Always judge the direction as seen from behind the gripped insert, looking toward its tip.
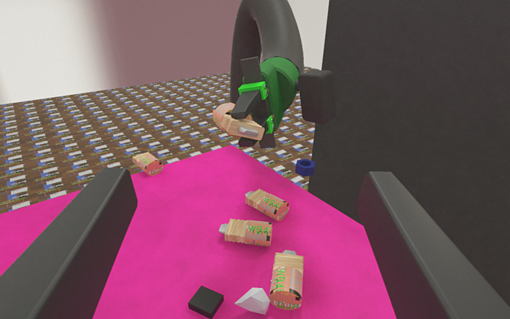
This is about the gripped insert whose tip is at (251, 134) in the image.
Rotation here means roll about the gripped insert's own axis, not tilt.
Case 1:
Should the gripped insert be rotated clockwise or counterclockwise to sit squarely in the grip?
clockwise
